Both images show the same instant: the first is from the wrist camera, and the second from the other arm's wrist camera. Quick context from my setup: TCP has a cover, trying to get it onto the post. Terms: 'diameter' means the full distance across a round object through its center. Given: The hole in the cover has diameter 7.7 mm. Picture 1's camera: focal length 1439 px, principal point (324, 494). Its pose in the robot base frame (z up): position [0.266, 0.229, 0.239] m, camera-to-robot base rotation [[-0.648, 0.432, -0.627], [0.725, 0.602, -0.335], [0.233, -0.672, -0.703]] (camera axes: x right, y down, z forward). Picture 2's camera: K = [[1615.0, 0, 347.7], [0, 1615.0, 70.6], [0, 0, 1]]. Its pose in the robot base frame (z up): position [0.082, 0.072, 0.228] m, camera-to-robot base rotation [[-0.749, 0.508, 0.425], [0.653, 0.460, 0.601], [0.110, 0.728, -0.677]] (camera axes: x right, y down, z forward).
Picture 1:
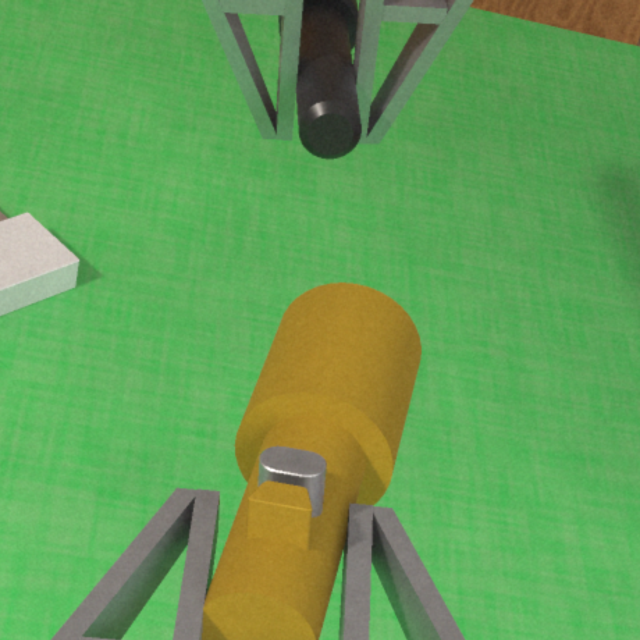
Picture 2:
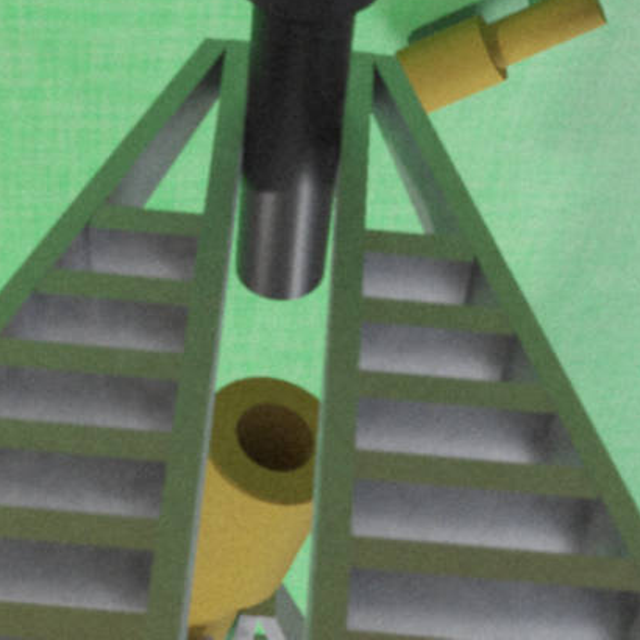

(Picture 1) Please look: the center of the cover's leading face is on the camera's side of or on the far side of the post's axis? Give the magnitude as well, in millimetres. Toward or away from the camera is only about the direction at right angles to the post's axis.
7.4 mm to the far side
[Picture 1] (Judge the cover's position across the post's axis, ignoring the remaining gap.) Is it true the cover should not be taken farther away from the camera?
Yes
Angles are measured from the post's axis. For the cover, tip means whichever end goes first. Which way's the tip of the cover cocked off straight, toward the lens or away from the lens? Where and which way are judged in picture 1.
Away
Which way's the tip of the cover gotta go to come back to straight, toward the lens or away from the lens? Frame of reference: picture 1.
Toward
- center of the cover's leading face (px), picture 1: (349, 344)
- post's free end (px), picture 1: (330, 134)
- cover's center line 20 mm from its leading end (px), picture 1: (310, 467)
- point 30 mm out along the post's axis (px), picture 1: (345, 278)
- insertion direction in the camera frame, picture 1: [-0.04, -0.65, 0.76]
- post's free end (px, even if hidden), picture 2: (279, 275)
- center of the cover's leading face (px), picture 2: (275, 436)
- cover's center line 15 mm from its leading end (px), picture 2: (231, 524)
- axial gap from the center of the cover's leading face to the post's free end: 30.2 mm
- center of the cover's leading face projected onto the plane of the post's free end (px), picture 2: (298, 209)
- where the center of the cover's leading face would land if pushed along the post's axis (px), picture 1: (334, 194)
